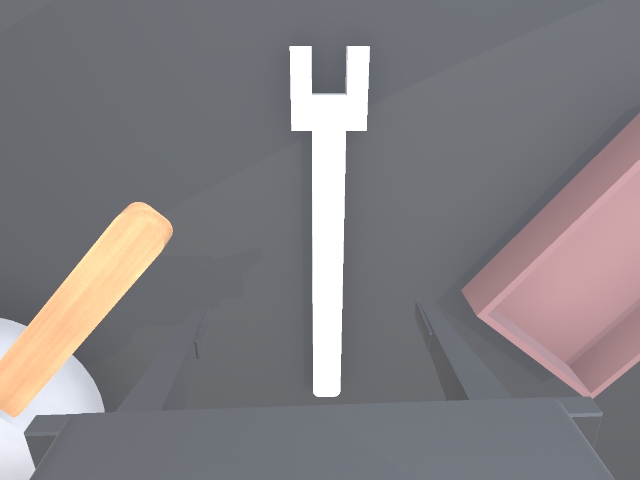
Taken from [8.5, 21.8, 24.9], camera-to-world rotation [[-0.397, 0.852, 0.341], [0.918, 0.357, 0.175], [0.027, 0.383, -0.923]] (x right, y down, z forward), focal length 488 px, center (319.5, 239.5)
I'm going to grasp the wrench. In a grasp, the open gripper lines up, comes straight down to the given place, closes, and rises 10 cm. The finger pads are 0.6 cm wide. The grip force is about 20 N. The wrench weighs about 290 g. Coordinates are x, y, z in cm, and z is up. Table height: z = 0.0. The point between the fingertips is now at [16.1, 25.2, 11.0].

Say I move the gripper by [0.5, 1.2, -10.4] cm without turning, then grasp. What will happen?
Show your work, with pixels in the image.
Open fingertips: [265, 226] and [390, 223]
Their height above the table: 0.6 cm
Way in: clear.
The fingers overlap it by 0.4 cm from their tips.
Width at the pads: 1.6 cm
Once gripped, the pads press on it head-on.
Weight: about 290 g
Center of mass: [327, 227], 0.2 cm horizontally from the middle of where it's gripped
The pads can hold that.
Answer: It's held firmly, and lifts cleanly.
